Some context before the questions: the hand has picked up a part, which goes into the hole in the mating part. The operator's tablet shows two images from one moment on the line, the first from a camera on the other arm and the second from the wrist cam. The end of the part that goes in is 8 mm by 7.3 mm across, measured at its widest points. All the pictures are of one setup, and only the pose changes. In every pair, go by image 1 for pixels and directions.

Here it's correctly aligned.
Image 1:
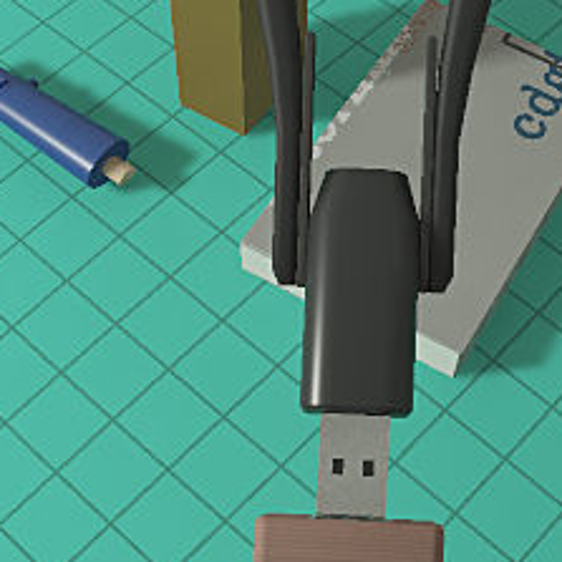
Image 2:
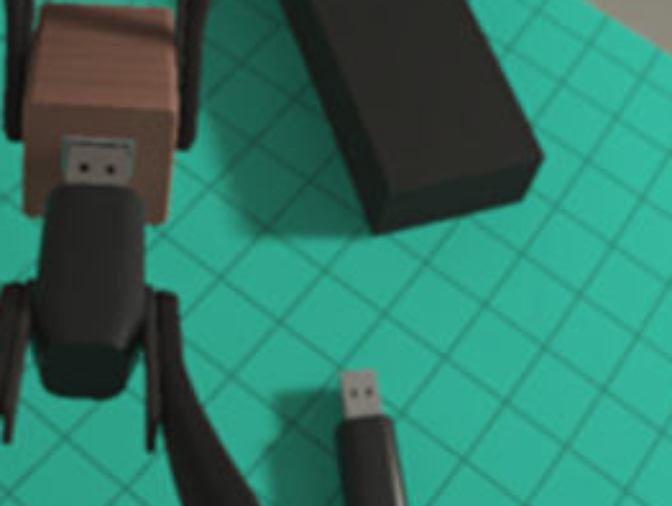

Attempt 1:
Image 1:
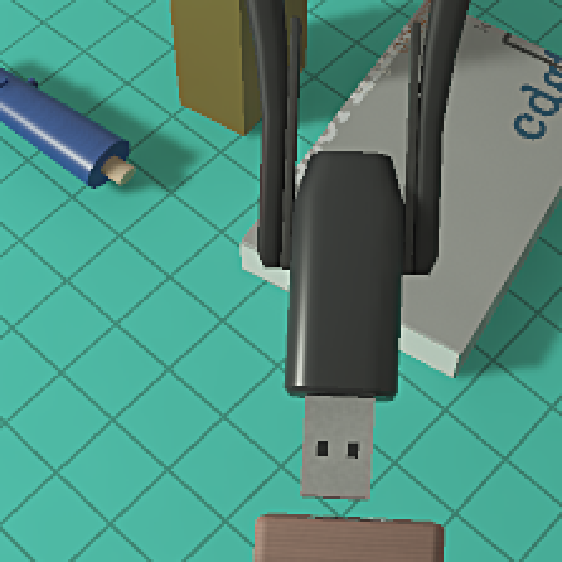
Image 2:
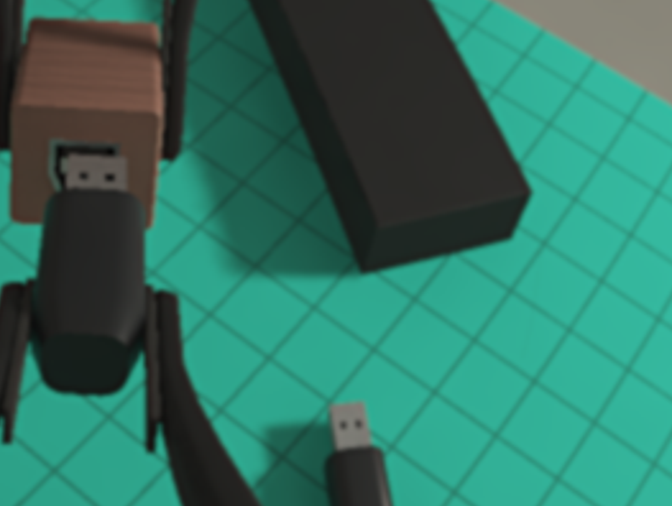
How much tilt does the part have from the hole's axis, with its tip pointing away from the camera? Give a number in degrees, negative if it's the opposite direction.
0
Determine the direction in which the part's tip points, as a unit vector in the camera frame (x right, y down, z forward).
[-0.05, 1.00, -0.06]
